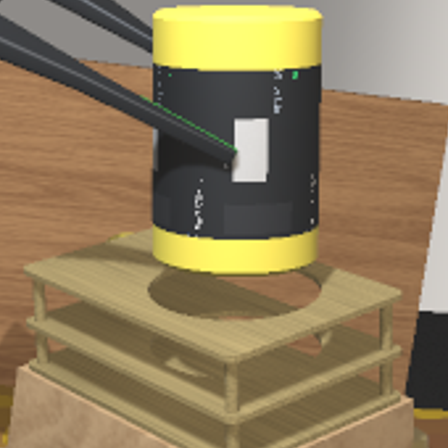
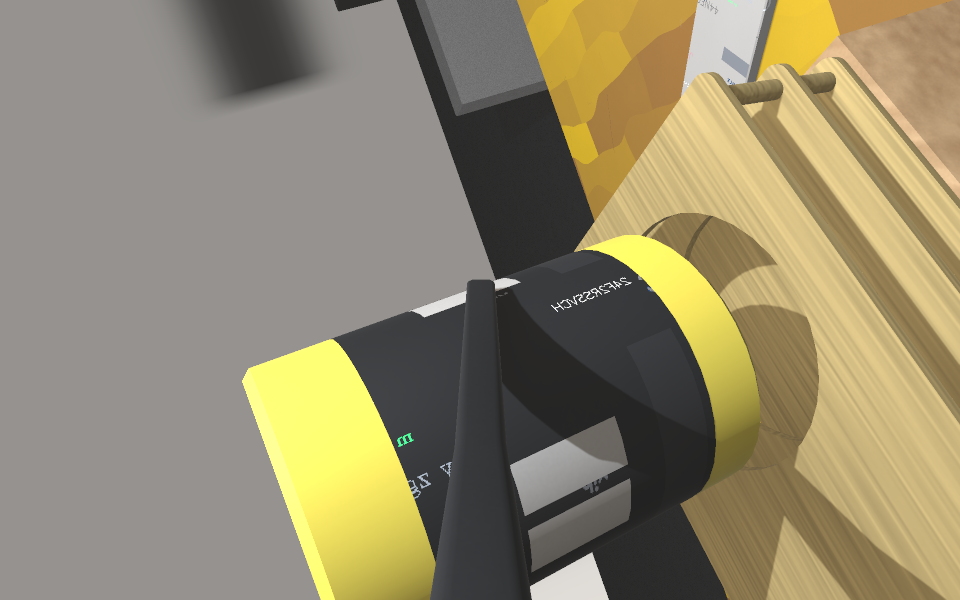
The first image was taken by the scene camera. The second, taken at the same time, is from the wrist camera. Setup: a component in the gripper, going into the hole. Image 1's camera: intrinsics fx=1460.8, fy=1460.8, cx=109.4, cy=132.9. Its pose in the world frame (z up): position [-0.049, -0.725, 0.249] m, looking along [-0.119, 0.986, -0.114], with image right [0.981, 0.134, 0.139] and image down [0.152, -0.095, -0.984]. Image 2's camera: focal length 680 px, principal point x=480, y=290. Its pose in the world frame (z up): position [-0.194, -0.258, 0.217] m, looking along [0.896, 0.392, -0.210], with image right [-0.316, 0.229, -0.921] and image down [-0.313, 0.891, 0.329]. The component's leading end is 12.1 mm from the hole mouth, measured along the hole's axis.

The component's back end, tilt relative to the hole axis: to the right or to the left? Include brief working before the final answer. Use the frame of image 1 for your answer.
Leading end at x=234, y=258
50 mm back along its center line: x=235, y=130
If it were straight, that would be at x=232, y=132
The difference has a component of 3.9 px to the right
At about 2.65 px/mm, that's 3.9 / 2.65 = 1.5 mm
Its back end leans asin(1.5 / 50) = 2° that way, so its leading end points to the left
So: Right
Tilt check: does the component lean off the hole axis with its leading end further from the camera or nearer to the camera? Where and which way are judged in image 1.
Nearer
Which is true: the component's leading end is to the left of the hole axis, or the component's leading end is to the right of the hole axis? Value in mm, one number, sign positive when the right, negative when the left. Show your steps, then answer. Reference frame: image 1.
Leading end at x=234, y=258, hole at x=234, y=287
Gap along the axis ≈ 12.1 mm
Pushed straight in, it lands at x=235, y=287
Its miss has a component of 0.9 px to the right
Scale that way ≈ 2.58 px/mm
Offset = 0.9 / 2.58 = 0.3 mm
So: 0.3
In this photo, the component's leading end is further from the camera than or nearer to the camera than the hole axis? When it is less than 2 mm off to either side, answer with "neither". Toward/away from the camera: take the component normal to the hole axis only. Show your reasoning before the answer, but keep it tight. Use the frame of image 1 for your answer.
Image 1: leading end at x=234, y=258, hole at x=234, y=287
Image 2: leading end at x=665, y=354, hole at x=703, y=342
Let g be the gap along the axis, d the offset away from image 1's camera, and s the offset to the right in image 1
s ≈ 0.3 mm
In image 1 it looks 11.4 mm out along the axis: 0.93 g + 0.36 d = 11.4
In image 2 it looks -0.1 mm across the axis (down is positive): 0.87 d - 0.49 s = -0.1
Solving: g = 12.2 mm, d = 0.1 mm
So: neither
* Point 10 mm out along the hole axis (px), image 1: x=233, y=263
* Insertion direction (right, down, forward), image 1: [0.04, 0.97, 0.25]
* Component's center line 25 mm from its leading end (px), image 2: x=582, y=391
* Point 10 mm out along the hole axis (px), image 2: x=673, y=352
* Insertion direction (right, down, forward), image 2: [0.88, -0.22, 0.41]
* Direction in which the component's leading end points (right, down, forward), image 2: [0.88, -0.32, 0.35]
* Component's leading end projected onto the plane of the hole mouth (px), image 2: x=702, y=342
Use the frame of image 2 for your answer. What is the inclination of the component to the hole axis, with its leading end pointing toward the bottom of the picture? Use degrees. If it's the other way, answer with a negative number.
-5
